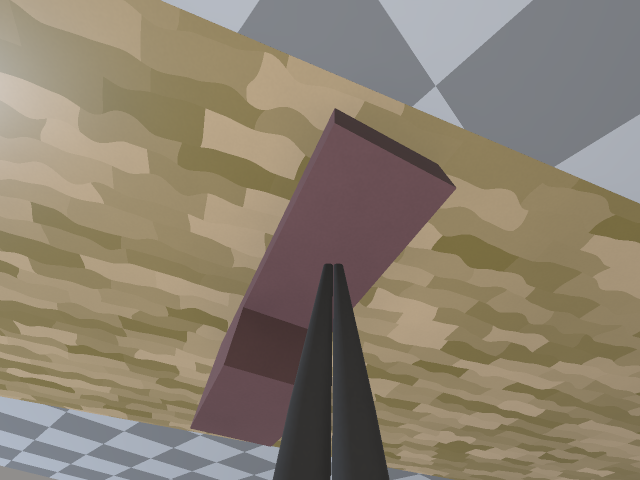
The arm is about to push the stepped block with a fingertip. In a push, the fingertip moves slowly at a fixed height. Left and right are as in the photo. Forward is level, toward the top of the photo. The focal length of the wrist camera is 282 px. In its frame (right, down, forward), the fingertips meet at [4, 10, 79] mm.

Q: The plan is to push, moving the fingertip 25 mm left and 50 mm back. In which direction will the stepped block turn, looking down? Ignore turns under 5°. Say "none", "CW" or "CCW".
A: none

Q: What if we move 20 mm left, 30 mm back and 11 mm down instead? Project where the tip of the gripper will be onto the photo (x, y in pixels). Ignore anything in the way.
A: [277, 310]
